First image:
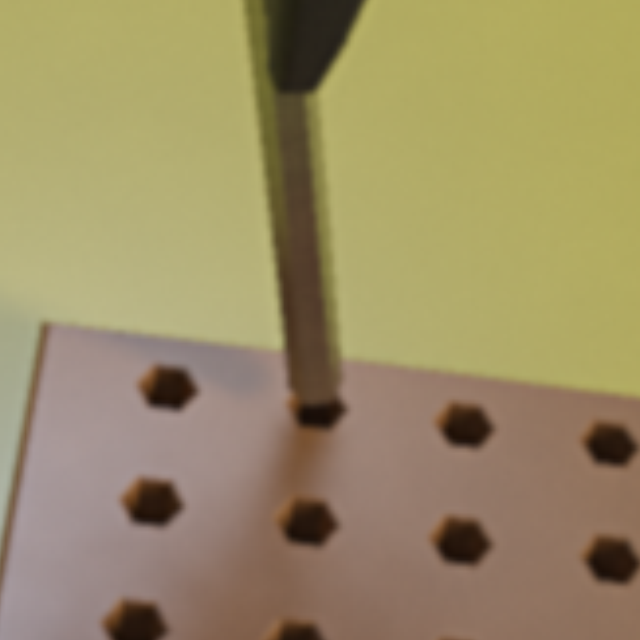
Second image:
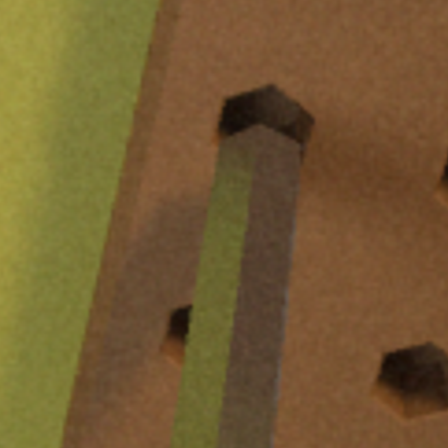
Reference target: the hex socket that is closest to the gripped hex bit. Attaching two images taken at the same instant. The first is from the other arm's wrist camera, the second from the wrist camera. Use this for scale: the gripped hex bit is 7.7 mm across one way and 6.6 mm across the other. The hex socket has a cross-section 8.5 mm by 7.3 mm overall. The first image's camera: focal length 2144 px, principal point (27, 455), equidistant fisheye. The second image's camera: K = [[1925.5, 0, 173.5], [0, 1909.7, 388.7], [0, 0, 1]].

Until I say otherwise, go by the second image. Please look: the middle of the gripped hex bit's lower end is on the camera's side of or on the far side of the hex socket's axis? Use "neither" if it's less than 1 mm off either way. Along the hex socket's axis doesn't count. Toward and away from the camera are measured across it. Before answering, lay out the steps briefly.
The second image: tip at (260, 159), hex socket at (261, 132)
The first image: tip at (315, 387), hex socket at (316, 406)
Let g be the gap along the axis, d the offset away from the second image's camera, and s the offset to the right in the second image
s ≈ -0.2 mm
In the second image it looks 2.2 mm out along the axis: 0.39 g + 0.92 d = 2.2
In the first image it looks 2.5 mm out along the axis: 0.62 g - 0.26 d - 0.74 s = 2.5
Solving: g = 4.1 mm, d = 0.7 mm
Answer: neither
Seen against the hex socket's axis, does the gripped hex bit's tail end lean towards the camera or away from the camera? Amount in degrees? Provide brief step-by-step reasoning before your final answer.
If it were straight, the gripped hex bit would be seen about 24° from end-on
It's seen about 34° from end-on
Its tail end leans 34 - 24 = 10° away from the camera, so its tip points towards the camera
Answer: 10° away
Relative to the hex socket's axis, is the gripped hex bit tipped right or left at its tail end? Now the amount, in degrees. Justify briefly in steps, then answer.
Tip at (260, 159)
30 mm back along its center line: (229, 396)
If it were straight, that would be at (263, 337)
The difference has a component of 35.1 px left
At about 14.43 px/mm, that's 35.1 / 14.43 = 2.4 mm
Its tail end leans asin(2.4 / 30) = 5° that way, so its tip points right
Answer: 5° left
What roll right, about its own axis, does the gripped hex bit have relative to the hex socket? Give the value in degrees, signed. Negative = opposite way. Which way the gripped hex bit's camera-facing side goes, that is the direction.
-13
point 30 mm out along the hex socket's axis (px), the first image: (344, 261)
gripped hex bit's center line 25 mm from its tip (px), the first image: (303, 257)
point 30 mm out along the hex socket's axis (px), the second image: (264, 301)
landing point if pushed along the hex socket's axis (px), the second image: (260, 139)
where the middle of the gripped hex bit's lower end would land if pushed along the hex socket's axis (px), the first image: (312, 405)
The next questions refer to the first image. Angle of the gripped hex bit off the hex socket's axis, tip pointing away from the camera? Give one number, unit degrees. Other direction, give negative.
-1
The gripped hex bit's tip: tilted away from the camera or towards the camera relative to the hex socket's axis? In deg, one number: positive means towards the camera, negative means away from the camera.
+1
